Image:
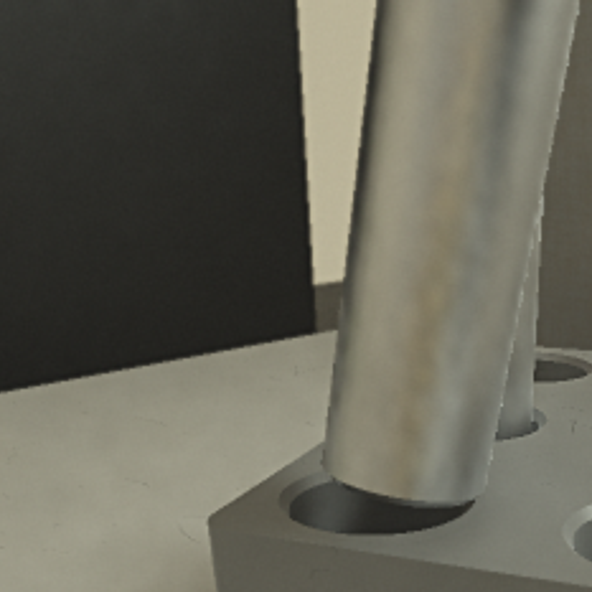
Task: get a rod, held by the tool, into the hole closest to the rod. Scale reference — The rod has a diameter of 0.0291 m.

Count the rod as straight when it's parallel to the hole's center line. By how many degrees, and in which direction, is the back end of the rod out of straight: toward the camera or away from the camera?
3°, away from the camera
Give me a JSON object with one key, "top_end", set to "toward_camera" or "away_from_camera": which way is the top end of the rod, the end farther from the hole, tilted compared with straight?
{"top_end": "away_from_camera"}
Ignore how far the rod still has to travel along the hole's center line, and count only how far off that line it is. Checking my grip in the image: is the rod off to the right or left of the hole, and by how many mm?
Right, 4.7 mm
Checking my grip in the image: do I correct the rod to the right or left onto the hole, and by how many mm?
Left, 4.7 mm
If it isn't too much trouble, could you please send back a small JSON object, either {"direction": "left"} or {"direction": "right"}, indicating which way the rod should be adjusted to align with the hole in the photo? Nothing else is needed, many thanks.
{"direction": "left"}
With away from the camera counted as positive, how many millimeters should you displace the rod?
4.8 mm
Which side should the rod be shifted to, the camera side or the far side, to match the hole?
The far side, 4.8 mm.
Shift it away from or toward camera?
Away
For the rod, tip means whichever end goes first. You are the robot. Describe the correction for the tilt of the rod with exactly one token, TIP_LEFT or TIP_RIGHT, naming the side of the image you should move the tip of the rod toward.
TIP_RIGHT
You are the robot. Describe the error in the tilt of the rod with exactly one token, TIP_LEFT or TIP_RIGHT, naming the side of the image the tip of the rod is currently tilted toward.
TIP_LEFT
